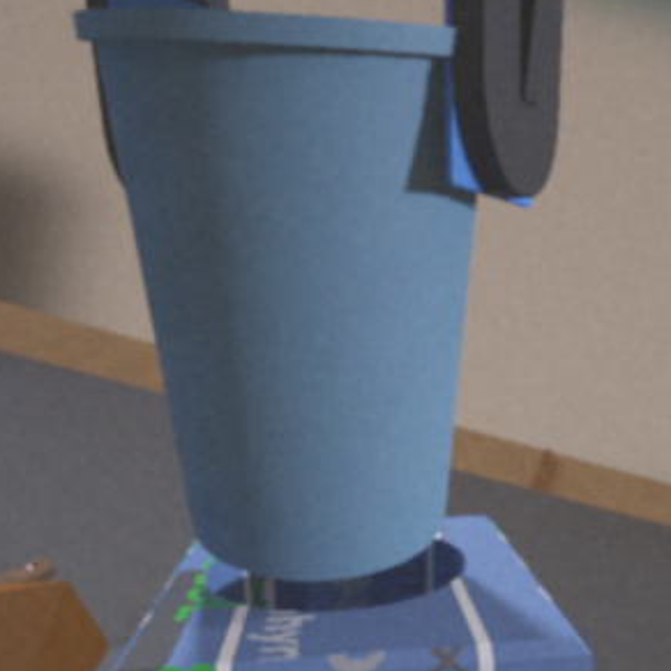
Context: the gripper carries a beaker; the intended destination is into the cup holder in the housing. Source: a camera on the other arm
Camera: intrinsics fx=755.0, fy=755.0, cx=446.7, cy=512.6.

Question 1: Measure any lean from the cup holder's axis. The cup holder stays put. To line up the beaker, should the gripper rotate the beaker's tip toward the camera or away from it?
Rotate the tip 15° toward the camera.
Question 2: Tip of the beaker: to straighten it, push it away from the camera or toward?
Toward
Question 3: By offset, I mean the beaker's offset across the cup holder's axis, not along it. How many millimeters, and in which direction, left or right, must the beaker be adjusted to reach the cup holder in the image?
1.9 mm, right
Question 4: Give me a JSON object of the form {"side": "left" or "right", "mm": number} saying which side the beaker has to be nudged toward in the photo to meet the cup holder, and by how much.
{"side": "right", "mm": 1.9}
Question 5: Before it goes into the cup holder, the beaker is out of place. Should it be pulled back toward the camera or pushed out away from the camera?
Pushed out
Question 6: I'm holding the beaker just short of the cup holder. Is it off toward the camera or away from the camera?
It's off toward the camera.
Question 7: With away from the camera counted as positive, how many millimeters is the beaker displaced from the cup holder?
-2.2 mm
